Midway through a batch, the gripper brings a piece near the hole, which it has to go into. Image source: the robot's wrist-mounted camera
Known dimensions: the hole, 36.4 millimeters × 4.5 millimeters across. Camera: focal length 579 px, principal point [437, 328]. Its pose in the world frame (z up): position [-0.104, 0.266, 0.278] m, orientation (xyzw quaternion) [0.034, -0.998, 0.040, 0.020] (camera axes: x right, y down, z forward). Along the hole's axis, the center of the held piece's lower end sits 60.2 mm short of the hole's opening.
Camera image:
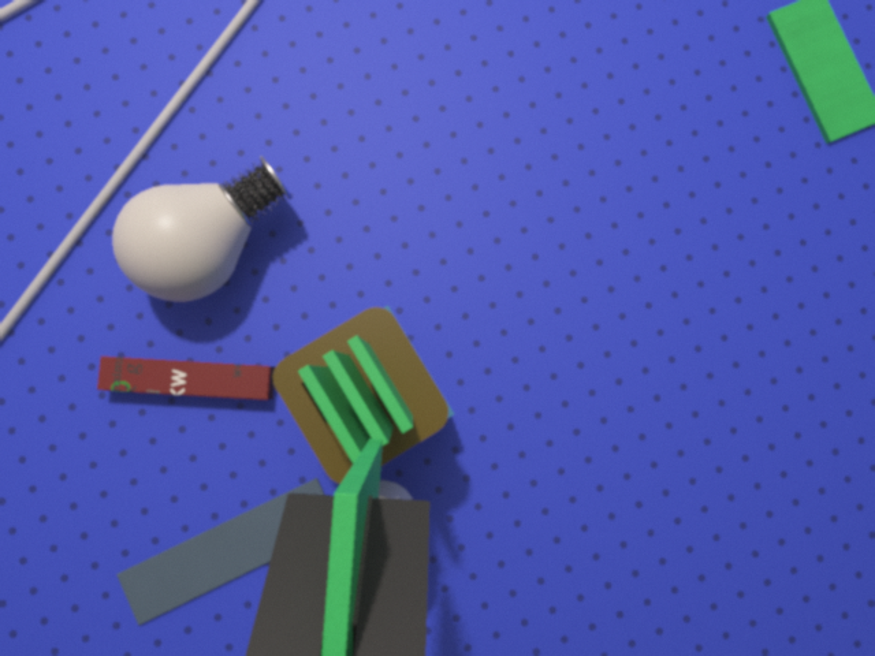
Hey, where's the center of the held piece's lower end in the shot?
[372, 497]

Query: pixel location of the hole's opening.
[327, 418]

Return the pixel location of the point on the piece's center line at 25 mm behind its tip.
[365, 517]

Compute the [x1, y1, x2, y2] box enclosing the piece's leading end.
[361, 438, 382, 557]

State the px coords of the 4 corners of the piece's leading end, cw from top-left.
[370, 438], [382, 439], [374, 557], [361, 556]

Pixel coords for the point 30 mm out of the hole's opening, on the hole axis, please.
[315, 424]

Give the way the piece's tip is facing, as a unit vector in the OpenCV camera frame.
[-0.04, 0.08, 1.00]

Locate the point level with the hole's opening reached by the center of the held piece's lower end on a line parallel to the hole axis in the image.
[382, 466]

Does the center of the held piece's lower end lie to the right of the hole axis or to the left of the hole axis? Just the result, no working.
Right

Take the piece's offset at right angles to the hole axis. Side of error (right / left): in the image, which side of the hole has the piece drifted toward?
Right

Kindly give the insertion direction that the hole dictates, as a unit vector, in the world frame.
[0.00, 0.00, -1.00]

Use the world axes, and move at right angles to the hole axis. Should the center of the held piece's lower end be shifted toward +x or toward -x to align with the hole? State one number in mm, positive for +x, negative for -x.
24.0

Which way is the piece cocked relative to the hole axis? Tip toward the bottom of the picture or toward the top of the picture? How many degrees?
0.0°

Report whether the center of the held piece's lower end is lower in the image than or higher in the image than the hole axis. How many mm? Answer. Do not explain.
Lower, 20.0 mm

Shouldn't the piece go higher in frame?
Yes

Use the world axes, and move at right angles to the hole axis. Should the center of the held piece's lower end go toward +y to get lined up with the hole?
No

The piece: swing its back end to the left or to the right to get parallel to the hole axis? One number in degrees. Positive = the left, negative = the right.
0.0

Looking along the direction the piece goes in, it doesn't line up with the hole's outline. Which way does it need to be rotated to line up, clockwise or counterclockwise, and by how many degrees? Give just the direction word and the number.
counterclockwise 35.2

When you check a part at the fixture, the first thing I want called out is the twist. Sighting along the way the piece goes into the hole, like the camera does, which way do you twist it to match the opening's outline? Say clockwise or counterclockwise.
counterclockwise
